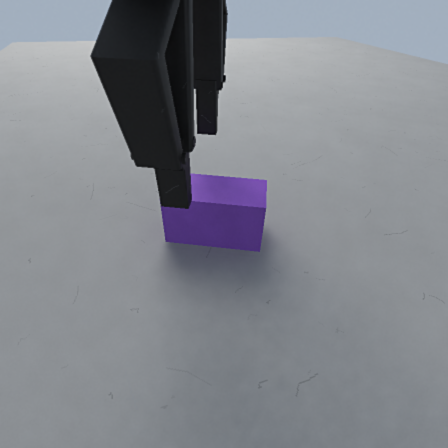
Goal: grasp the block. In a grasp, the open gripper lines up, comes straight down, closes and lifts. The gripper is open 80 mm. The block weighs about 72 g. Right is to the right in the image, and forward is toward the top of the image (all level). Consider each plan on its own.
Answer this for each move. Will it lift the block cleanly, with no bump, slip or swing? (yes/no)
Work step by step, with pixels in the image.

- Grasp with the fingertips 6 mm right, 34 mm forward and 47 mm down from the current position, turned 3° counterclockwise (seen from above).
Open fingertips: (200, 226) and (212, 170)
Their height above the table: 11 mm
Way in: a finger hits the block at (210, 196).
Answer: no

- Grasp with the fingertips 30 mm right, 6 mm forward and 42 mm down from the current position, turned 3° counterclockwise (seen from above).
Open fingertips: (237, 250) and (241, 182)
Their height above the table: 16 mm
Way in: clear.
The fingers overlap it by 21 mm from their tips.
Width at the pads: 32 mm
Once gripped, the pads press on it head-on.
Weight: about 72 g
Center of mass: (215, 211), 17 mm horizontally from the middle of where it's gripped
The pads can hold that.
Answer: yes

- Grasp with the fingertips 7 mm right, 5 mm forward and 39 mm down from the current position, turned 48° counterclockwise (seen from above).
Open fingertips: (175, 184) and (247, 237)
Their height above the table: 19 mm
Way in: clear.
The fingers overlap it by 18 mm from their tips.
Width at the pads: 54 mm
Once gripped, the pads press on it about 10° from head-on.
Weight: about 72 g
Center of mass: (215, 211), 3 mm horizontally from the middle of where it's gripped
The pads can hold that.
Answer: yes

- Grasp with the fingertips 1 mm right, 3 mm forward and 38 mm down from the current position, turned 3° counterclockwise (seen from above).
Open fingertips: (190, 249) and (206, 179)
Their height above the table: 20 mm
Way in: clear.
The fingers overlap it by 17 mm from their tips.
Width at the pads: 32 mm
Once gripped, the pads press on it head-on.
Weight: about 72 g
Center of mass: (215, 211), 11 mm horizontally from the middle of where it's gripped
The pads can hold that.
Answer: yes

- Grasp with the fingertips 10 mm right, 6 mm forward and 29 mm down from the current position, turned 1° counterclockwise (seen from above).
Open fingertips: (202, 233) and (219, 167)
Their height above the table: 29 mm
Way in: clear.
The fingers overlap it by 8 mm from their tips.
Width at the pads: 32 mm
Once gripped, the pads press on it head-on.
Weight: about 72 g
Center of mass: (215, 211), 3 mm horizontally from the middle of where it's gripped
The pads can hold that.
Answer: yes

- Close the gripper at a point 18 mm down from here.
Open fingertips: (181, 225) and (206, 157)
Their height above the table: 40 mm
Way in: clear.
Between the pads: nothing. They close 3 mm short of it.
Answer: no
